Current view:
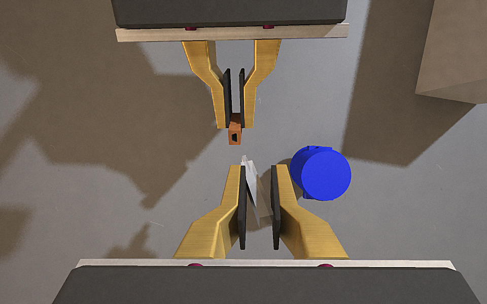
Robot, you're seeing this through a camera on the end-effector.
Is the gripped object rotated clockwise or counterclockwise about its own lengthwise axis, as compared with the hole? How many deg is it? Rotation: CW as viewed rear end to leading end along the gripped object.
Unclear from this view: somewhere between 13.0 degrees clockwise and 19.0 degrees counterclockwise. I'd look again from closer, or from another side.
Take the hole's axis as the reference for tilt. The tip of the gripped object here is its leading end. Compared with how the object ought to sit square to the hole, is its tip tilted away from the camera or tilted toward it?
Toward it
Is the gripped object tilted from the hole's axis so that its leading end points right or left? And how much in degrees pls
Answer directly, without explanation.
Left, 16.0 degrees
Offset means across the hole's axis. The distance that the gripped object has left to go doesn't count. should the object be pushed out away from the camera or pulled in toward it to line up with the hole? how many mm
pulled in toward the camera, 6 mm
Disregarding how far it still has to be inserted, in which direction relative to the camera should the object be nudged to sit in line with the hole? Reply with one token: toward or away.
toward
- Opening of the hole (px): (234, 137)
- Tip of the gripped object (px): (243, 158)
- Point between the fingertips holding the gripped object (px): (258, 180)
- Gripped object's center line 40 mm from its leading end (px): (266, 221)
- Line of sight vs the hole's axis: 29.5 degrees
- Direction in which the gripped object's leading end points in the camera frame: [-0.23, -0.60, 0.77]
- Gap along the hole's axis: 8 mm
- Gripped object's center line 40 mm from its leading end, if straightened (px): (238, 217)
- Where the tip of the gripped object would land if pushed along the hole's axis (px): (244, 149)
